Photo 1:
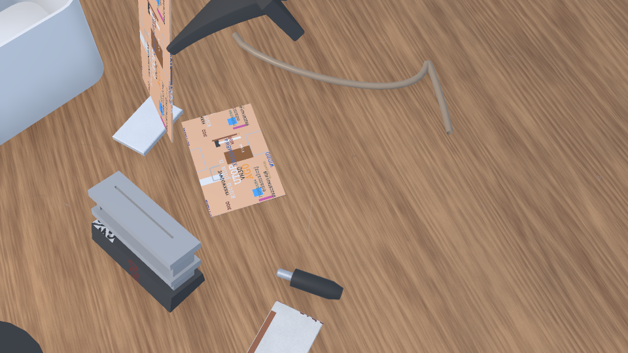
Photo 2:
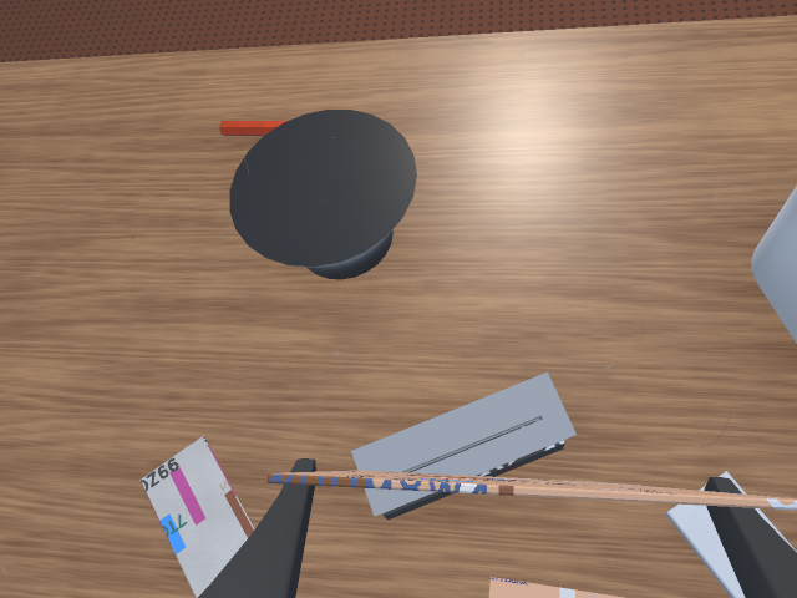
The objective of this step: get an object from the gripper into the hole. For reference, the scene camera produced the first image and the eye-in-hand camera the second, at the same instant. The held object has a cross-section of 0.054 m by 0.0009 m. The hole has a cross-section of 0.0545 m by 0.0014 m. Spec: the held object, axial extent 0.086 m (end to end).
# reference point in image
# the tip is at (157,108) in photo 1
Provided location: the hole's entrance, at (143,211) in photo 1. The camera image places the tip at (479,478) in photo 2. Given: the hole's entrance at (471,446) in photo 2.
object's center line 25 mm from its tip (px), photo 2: (489,480)
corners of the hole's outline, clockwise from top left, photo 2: (401,471), (538,416), (540,420), (403,475)
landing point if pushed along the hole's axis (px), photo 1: (162,206)
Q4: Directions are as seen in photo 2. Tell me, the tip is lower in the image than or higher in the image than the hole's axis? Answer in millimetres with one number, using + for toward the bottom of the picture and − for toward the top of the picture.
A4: 12
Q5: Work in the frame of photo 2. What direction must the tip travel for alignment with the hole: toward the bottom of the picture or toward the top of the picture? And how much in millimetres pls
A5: up, 12 mm
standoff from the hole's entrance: 84 mm
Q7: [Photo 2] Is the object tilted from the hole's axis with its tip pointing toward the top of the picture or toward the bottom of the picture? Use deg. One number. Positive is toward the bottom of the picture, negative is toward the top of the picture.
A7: -2
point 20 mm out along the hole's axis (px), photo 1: (141,191)
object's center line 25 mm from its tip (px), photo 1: (155,71)
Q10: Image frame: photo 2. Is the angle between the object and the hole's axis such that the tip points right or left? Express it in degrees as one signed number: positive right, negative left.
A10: -3
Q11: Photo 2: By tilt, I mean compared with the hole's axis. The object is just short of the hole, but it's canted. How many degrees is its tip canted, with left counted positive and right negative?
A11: +3°
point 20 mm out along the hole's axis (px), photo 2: (472,442)
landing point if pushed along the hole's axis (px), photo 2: (471,481)
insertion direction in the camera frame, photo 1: [-0.13, 0.64, 0.75]
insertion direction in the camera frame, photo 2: [0.09, 0.28, 0.96]
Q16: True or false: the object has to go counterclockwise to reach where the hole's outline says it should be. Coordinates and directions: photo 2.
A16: True.
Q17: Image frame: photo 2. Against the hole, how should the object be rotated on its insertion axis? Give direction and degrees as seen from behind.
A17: Anticlockwise 24°
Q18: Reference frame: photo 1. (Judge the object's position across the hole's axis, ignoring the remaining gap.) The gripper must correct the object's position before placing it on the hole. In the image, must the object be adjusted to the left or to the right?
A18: To the left
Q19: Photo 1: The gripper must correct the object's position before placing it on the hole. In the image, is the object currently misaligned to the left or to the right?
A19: To the right
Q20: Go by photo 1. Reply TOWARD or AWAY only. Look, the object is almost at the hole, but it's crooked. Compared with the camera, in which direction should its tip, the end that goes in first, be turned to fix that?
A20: AWAY
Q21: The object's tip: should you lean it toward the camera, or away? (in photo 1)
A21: away
